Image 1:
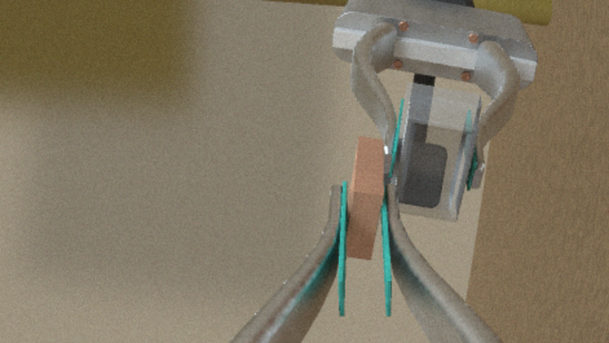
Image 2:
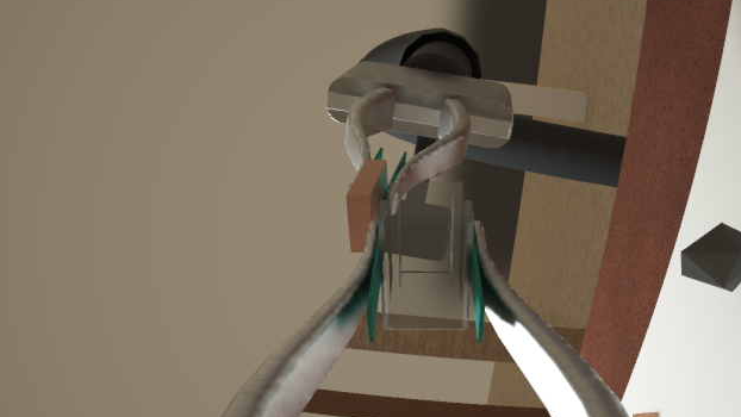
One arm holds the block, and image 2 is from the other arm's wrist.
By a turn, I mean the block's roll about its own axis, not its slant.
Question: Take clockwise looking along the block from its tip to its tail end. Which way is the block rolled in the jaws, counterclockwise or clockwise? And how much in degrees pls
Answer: 9° counterclockwise
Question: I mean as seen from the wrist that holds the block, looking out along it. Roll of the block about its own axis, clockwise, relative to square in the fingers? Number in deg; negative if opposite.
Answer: 9
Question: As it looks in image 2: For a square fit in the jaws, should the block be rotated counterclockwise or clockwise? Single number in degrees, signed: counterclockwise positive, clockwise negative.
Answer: -9
